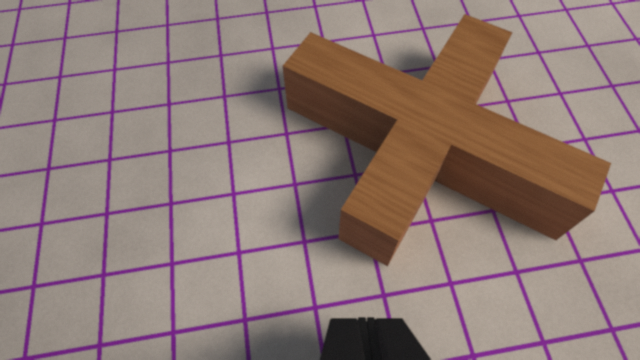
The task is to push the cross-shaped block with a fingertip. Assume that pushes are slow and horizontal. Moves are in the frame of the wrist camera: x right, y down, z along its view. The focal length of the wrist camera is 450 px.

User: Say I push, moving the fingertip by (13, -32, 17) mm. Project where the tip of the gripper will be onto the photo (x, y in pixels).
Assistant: (407, 204)

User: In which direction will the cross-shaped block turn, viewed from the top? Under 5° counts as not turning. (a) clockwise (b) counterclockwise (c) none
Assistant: c

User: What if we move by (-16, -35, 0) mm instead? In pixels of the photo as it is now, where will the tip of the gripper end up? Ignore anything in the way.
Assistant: (298, 197)

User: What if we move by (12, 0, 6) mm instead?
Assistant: (411, 335)

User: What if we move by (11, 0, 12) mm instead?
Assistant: (402, 327)

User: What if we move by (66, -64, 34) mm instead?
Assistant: (564, 99)
